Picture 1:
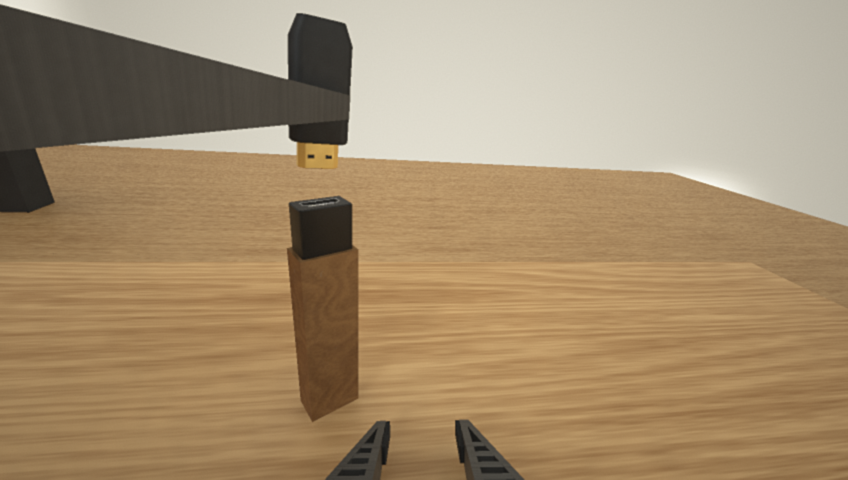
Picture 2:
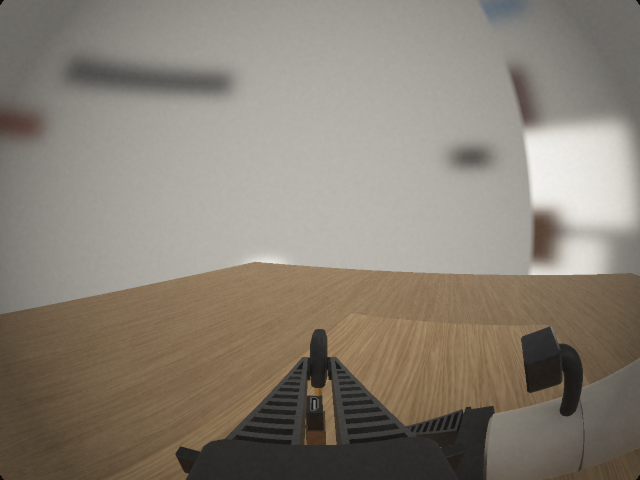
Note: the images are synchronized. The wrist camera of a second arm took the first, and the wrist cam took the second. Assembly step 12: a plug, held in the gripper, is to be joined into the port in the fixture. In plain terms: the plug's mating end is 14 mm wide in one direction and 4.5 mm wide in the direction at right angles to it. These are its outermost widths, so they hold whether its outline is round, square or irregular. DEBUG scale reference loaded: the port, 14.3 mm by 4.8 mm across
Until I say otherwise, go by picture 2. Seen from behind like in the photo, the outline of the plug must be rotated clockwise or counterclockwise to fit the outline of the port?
counterclockwise

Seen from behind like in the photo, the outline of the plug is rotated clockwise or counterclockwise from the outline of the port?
clockwise

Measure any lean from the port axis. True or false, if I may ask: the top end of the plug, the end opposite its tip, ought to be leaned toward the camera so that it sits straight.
True

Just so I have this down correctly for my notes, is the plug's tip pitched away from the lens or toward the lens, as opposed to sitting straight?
Toward

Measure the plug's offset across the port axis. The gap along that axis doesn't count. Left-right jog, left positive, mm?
4 mm

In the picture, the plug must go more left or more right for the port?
More left

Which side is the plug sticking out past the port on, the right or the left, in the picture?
right

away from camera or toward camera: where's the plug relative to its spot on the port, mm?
toward camera, 2 mm

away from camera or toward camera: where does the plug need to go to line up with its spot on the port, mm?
away from camera, 2 mm
